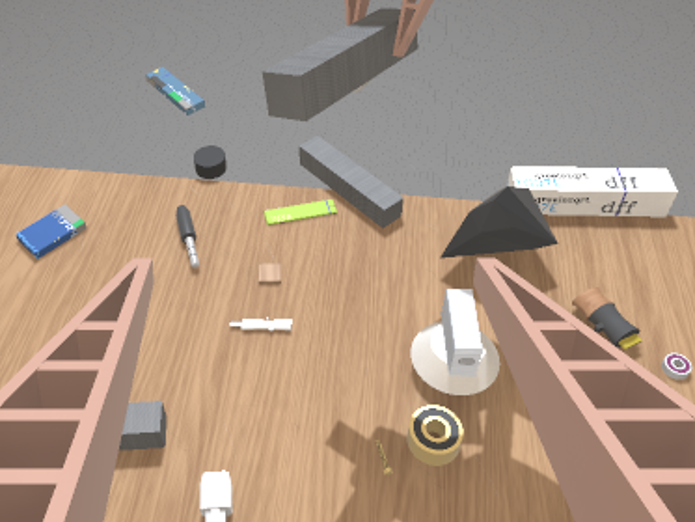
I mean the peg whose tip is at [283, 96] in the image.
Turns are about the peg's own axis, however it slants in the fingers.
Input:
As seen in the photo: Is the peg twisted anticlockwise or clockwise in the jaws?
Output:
Anticlockwise

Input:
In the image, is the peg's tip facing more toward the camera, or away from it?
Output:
Toward
